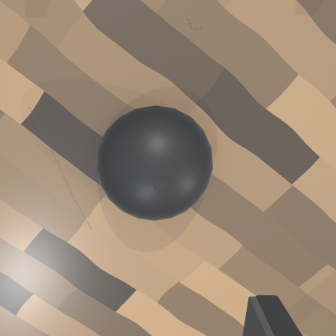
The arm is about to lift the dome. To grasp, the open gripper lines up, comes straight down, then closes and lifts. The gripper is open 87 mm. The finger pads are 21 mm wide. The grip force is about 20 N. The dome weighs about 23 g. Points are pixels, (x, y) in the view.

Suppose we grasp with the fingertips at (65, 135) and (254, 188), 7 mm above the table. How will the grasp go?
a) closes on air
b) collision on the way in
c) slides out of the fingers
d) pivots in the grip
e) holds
e
